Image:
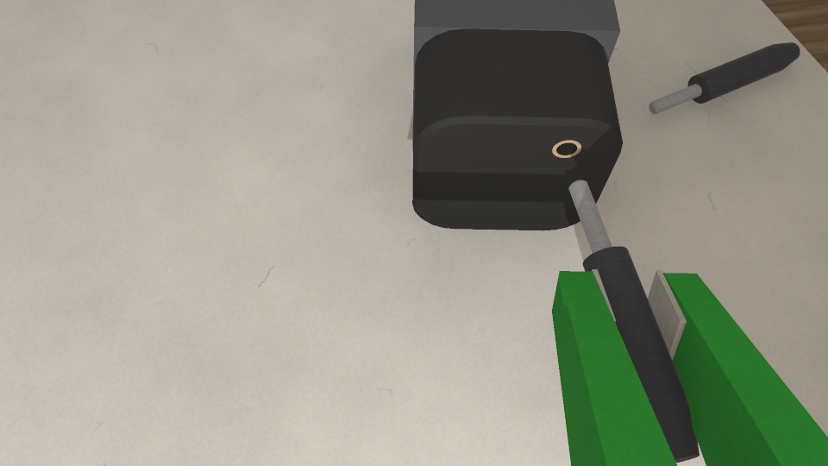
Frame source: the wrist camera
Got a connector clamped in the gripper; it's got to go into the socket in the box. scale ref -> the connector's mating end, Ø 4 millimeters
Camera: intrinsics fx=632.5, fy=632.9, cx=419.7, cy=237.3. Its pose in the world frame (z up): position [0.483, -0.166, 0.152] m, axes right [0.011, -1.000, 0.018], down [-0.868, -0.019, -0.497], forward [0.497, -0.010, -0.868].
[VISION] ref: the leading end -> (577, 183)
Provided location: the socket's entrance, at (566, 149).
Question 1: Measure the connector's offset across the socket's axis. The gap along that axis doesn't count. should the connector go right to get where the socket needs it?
no
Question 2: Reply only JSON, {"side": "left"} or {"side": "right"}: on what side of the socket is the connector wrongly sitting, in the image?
{"side": "right"}
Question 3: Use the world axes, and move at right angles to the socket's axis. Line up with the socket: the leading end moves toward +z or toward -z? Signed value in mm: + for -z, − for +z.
4.6
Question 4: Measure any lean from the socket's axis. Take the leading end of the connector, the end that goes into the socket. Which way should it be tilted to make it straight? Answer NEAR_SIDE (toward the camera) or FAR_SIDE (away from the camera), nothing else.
FAR_SIDE
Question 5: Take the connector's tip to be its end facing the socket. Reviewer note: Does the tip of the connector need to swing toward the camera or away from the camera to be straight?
The tip needs to swing 3° away from the camera.
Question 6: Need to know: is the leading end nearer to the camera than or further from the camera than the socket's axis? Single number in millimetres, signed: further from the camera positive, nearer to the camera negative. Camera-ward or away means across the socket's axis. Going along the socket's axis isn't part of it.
-4.4
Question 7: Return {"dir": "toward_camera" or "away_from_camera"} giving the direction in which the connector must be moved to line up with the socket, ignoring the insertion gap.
{"dir": "away_from_camera"}
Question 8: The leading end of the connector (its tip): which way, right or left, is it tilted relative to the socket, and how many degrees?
Left, 11°
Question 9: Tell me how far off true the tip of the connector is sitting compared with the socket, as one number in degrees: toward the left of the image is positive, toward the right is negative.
11°
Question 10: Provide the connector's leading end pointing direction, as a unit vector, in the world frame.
[0.98, 0.20, 0.00]
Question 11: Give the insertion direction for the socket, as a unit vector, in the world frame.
[1.00, 0.00, 0.00]
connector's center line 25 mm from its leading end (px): (617, 289)
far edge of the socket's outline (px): (567, 155)
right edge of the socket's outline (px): (577, 147)
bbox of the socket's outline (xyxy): [556, 142, 577, 155]
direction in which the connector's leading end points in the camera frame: [-0.19, -0.85, 0.48]
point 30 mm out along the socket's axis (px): (582, 266)
